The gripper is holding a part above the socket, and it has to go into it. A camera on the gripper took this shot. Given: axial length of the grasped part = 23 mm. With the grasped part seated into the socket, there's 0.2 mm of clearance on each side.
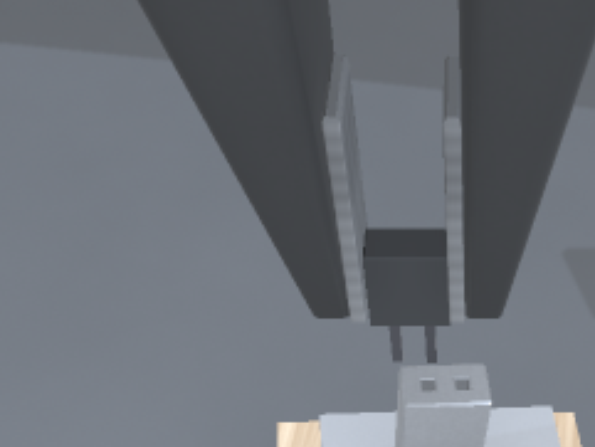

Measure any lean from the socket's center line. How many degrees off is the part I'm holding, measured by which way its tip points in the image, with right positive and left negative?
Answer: 6°

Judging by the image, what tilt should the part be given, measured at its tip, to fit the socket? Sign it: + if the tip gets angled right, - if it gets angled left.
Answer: -6°

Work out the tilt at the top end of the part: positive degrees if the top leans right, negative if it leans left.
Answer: -6°

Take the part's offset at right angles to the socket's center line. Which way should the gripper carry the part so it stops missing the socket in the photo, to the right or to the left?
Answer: It should carry it to the right.

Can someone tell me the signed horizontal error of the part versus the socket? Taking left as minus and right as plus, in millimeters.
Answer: -4.9 mm

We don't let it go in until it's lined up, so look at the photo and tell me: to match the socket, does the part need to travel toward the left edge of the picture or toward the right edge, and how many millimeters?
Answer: Toward the right edge, 4.9 mm

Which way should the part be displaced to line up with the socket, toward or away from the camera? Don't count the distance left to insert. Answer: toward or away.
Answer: toward

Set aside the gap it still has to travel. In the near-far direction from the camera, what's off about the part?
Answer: It's too far from the camera.

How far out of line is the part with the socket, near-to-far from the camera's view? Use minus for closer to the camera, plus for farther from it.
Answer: +3.8 mm

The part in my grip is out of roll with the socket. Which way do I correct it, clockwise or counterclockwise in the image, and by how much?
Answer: Counterclockwise, by 8°.

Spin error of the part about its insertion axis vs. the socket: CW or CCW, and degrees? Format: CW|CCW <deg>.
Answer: CW 8
